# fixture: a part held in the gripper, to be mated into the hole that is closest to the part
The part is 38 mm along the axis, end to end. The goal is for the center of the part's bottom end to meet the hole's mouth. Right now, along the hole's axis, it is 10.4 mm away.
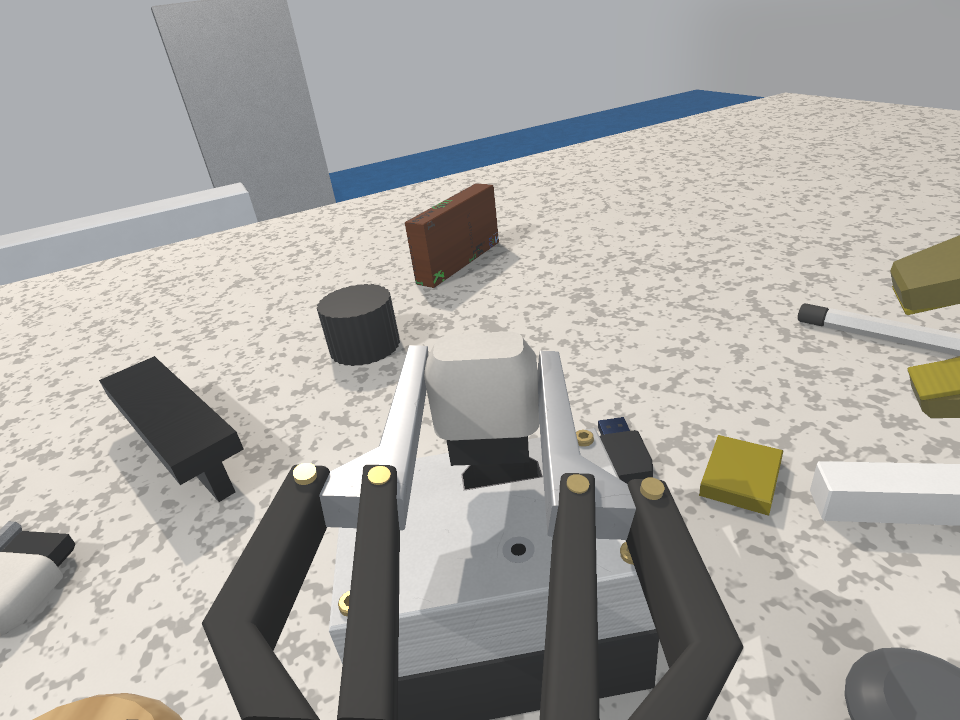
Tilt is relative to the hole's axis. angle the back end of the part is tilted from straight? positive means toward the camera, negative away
+5°

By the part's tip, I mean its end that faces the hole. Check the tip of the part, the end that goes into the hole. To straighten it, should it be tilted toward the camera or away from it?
Toward the camera

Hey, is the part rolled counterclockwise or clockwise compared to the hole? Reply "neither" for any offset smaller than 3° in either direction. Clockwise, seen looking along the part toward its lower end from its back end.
clockwise

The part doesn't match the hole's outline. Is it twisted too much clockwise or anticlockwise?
clockwise

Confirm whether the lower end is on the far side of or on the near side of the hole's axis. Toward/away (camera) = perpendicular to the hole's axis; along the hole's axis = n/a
near side

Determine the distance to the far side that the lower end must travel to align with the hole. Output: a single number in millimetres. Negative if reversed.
2.8

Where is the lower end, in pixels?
(490, 451)

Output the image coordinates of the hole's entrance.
(500, 470)

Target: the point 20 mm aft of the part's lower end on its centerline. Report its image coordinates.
(484, 399)

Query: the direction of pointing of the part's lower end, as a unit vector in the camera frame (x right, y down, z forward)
[0.09, 0.79, 0.60]

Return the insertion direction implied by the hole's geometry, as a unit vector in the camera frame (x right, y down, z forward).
[0.11, 0.84, 0.54]

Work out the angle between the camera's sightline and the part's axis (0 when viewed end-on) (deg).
44

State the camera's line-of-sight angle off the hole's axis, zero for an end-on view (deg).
47

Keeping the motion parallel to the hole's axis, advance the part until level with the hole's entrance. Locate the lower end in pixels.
(493, 478)
